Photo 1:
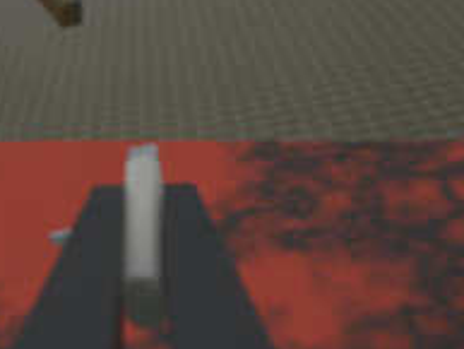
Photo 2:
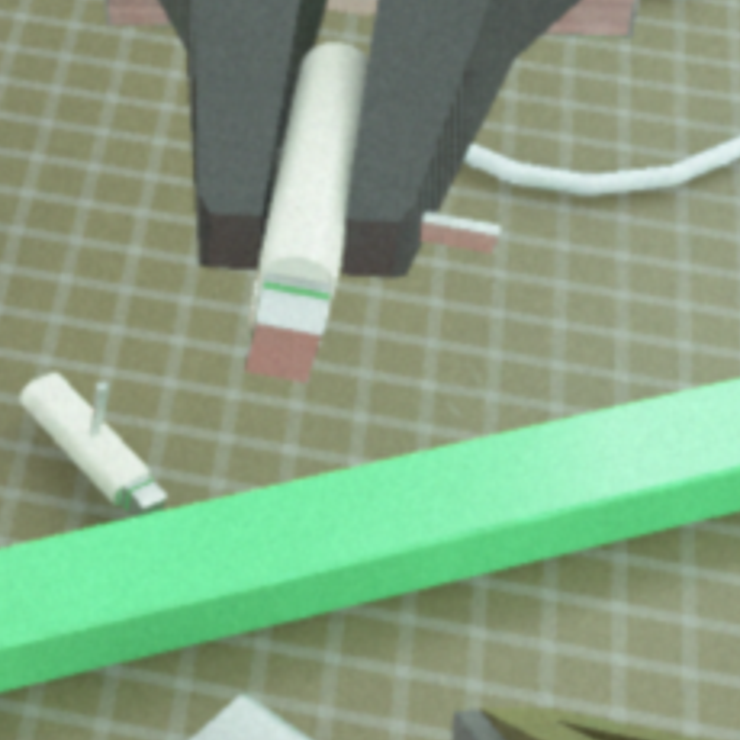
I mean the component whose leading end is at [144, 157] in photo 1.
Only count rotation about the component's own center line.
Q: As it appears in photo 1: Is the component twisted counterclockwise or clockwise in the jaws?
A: counterclockwise
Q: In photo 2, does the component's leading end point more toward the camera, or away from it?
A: toward
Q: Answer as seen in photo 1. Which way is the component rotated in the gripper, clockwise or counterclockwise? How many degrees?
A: counterclockwise, 9.3°
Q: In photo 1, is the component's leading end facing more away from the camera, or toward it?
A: away
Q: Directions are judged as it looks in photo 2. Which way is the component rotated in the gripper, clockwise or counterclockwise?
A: clockwise
